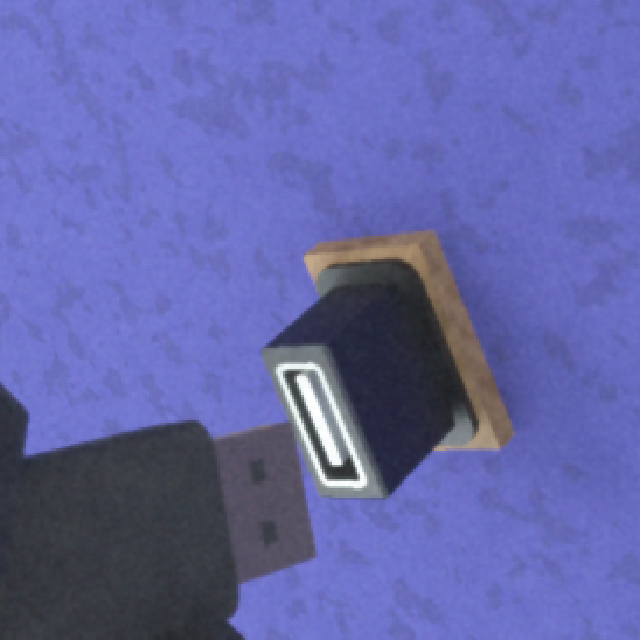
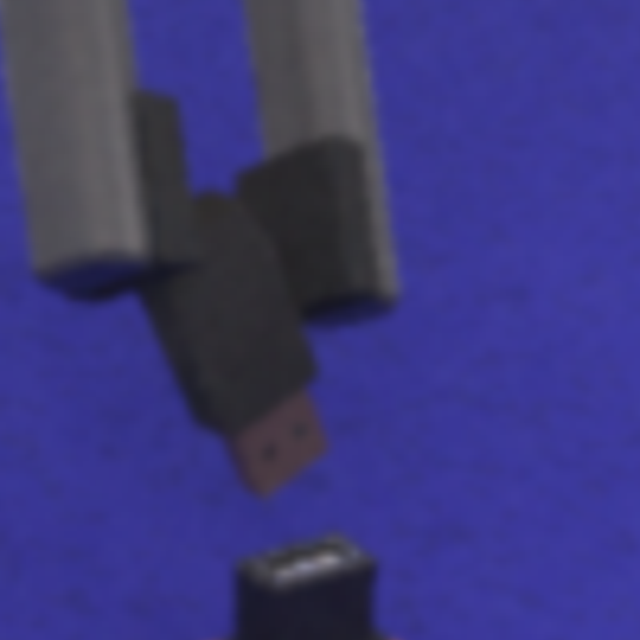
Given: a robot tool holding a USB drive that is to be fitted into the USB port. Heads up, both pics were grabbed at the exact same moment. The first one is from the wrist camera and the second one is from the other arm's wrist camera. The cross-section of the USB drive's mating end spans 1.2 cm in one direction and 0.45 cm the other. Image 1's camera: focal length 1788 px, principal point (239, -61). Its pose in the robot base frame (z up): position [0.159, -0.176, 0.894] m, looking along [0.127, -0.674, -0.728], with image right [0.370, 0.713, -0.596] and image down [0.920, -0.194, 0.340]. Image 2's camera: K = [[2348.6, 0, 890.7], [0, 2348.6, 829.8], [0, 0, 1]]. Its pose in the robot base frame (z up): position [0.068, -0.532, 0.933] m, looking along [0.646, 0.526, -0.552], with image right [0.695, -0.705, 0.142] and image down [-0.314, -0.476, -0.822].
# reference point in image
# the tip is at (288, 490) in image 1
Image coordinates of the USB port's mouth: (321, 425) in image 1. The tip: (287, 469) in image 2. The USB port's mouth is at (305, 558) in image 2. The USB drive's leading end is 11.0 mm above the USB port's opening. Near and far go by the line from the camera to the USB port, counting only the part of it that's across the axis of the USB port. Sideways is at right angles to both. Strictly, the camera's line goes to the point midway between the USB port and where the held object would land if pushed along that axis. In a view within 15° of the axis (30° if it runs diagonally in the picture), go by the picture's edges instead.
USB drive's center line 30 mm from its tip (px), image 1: (32, 567)
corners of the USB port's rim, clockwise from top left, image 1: (280, 369), (316, 368), (363, 481), (326, 481)
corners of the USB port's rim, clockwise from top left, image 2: (255, 561), (334, 539), (355, 554), (276, 576)
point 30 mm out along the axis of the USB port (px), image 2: (307, 346)
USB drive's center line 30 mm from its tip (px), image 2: (209, 280)
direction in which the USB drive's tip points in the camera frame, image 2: [0.12, 0.65, 0.75]
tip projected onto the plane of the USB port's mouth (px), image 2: (287, 544)
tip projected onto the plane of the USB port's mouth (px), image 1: (355, 425)
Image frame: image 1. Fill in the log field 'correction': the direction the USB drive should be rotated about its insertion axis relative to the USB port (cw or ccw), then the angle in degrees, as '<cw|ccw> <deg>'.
cw 5
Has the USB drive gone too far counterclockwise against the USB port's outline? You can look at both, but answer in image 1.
Yes
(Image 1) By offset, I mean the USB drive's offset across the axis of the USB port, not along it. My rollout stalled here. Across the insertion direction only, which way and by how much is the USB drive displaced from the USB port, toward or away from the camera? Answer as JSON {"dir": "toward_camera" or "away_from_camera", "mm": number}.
{"dir": "toward_camera", "mm": 3.7}
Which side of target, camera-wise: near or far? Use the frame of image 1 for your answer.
Near.
